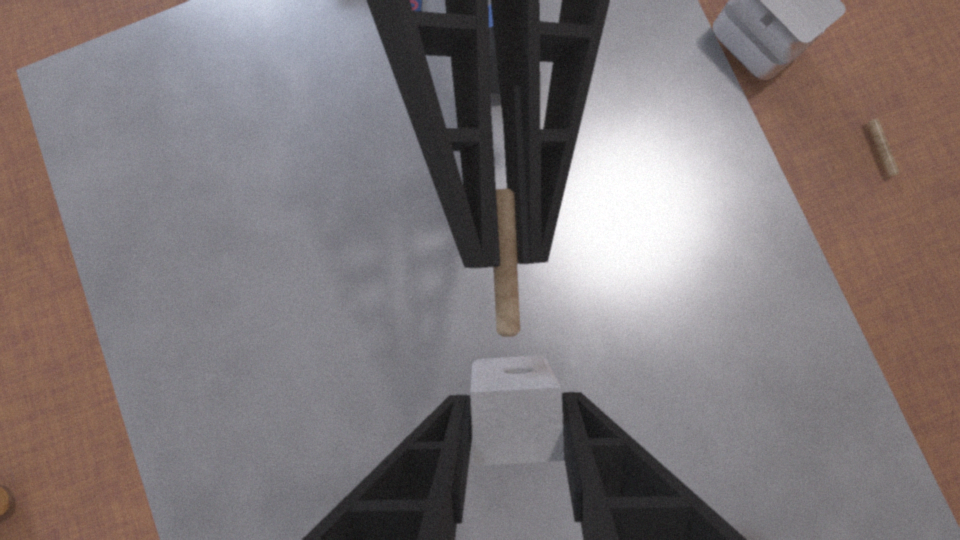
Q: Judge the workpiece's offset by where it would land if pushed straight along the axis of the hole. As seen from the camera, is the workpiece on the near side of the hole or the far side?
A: near
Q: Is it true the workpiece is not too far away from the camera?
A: Yes
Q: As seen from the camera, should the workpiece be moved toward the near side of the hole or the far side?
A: far
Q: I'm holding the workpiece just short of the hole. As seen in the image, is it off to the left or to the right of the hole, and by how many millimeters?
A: To the left, 2 mm
